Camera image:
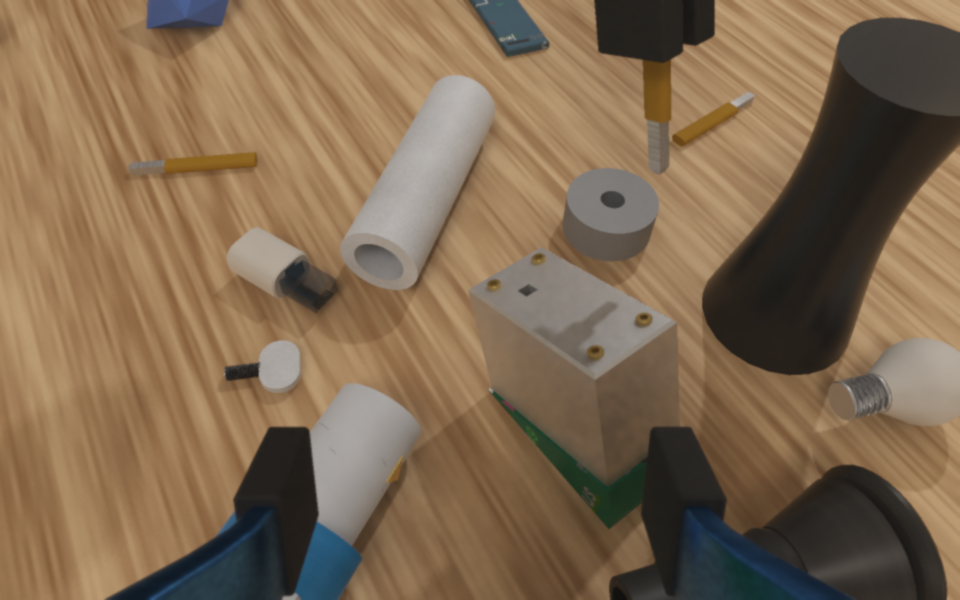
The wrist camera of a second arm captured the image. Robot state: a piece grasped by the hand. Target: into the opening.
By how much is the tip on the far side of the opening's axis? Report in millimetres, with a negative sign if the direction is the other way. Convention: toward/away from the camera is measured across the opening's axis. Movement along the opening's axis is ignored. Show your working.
Tip at [659, 172], opening at [527, 290]
Gap along the axis ≈ 27.2 mm
Pushed straight in, it lands at [662, 262]
Its miss has a component of 12.3 px away from the camera
Scale that way ≈ 2.2 px/mm
Offset = 12.3 / 2.2 = 5.6 mm
=> 5.6
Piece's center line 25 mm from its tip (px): [656, 72]
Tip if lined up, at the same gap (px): [511, 203]
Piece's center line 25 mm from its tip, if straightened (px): [655, 72]
